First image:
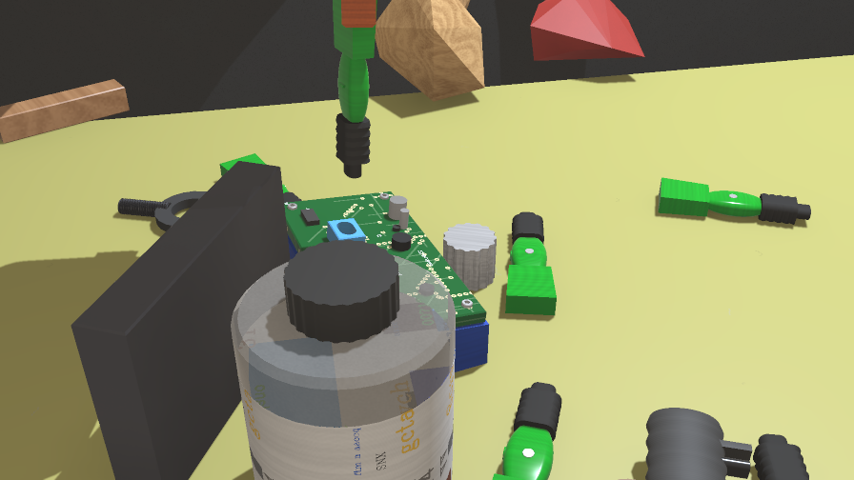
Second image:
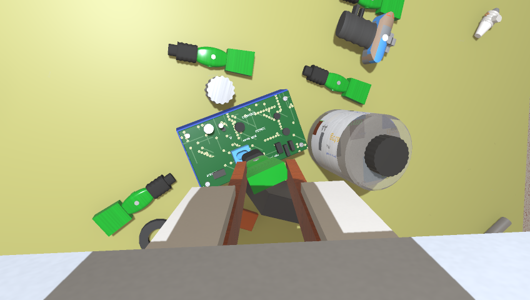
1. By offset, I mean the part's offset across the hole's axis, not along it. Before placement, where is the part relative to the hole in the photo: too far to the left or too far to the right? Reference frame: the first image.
It's too far to the right.
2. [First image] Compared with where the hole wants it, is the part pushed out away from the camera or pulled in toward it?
Pulled in
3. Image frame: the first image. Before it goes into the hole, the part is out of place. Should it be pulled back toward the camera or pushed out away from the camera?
Pushed out
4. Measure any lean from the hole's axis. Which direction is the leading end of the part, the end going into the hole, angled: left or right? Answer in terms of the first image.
right
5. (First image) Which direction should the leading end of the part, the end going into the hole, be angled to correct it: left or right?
left
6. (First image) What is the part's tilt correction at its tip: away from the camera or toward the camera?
The tip needs 4° away from the camera.
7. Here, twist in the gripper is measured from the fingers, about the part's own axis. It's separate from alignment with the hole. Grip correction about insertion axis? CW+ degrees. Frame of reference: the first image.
+20°
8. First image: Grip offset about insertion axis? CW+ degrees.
-20°
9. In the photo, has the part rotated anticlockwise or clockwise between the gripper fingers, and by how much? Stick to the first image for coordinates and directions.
It has rotated 20° anticlockwise between the fingers.
